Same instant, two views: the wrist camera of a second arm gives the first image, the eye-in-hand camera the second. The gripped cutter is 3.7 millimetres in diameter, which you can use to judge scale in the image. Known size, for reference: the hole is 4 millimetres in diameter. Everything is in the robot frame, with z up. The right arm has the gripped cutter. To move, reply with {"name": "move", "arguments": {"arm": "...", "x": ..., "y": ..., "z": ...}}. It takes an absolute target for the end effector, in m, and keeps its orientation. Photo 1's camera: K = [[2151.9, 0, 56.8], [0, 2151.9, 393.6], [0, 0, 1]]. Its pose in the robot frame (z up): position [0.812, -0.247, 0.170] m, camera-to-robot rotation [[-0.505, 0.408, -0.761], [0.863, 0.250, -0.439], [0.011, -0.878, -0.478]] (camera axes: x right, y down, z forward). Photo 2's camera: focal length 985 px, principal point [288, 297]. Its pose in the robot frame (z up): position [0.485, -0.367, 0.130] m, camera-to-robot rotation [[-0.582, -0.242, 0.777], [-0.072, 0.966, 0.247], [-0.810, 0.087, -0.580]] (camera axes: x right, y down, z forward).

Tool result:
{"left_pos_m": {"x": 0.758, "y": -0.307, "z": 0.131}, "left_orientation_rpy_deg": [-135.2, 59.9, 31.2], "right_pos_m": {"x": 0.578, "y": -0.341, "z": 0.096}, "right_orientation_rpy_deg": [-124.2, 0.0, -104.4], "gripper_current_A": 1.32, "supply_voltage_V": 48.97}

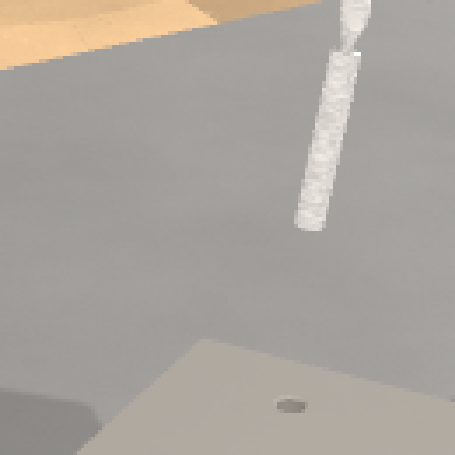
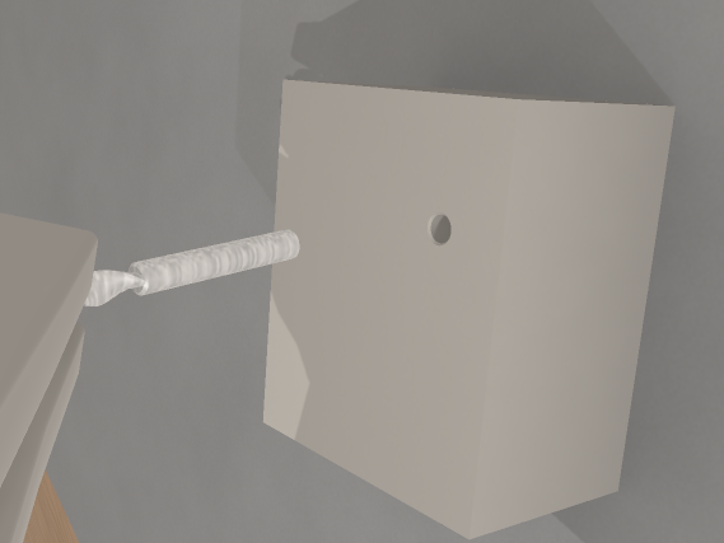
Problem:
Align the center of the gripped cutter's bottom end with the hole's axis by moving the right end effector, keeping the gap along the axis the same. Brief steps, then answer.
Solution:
Now at {"x": 0.578, "y": -0.341, "z": 0.096}
Move by {"x": 0.000, "y": -0.001, "z": 0.000}
x: 0.578 + 0.000 = 0.578
y: -0.341 - 0.001 = -0.342
z: 0.096 + 0.000 = 0.096
=> {"name": "move", "arguments": {"arm": "right", "x": 0.578, "y": -0.342, "z": 0.096}}
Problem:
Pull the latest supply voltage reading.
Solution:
48.97 V
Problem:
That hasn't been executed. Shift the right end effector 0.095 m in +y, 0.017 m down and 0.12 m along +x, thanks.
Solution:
{"name": "move", "arguments": {"arm": "right", "x": 0.698, "y": -0.246, "z": 0.079}}
